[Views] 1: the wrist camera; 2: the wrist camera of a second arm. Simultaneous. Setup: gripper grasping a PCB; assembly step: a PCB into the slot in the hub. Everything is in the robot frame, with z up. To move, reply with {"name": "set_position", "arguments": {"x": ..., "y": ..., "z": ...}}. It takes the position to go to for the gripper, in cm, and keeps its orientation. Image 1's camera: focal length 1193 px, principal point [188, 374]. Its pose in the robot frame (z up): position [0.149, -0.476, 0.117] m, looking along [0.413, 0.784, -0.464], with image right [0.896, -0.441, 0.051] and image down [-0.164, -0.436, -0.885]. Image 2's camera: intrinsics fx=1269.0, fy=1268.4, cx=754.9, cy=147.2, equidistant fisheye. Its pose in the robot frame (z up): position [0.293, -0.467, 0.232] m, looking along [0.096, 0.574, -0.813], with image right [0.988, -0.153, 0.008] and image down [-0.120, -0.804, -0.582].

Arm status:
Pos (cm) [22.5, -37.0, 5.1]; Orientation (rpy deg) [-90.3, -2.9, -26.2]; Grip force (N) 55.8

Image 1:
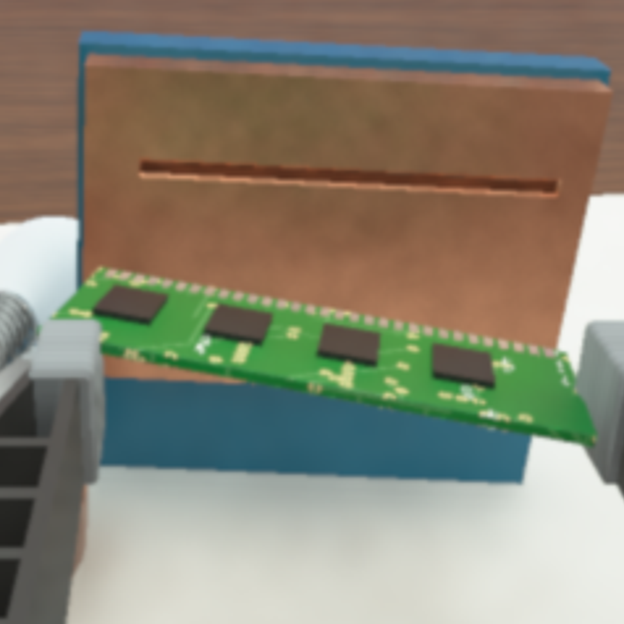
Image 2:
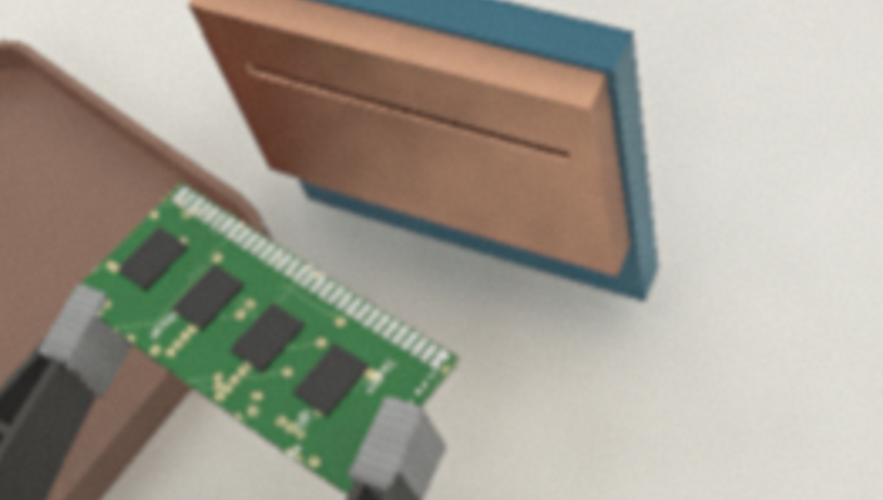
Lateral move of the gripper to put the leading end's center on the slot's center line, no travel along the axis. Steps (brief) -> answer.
Now at [22.5, -37.0, 5.1]
Move by [0.5, -0.2, 1.0]
x: 22.5 + 0.5 = 23.0
y: -37.0 - 0.2 = -37.2
z: 5.1 + 1.0 = 6.1
So: {"name": "set_position", "arguments": {"x": 23.0, "y": -37.2, "z": 6.1}}

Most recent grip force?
55.8 N

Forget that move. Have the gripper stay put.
{"name": "set_position", "arguments": {"x": 22.5, "y": -37.0, "z": 5.1}}
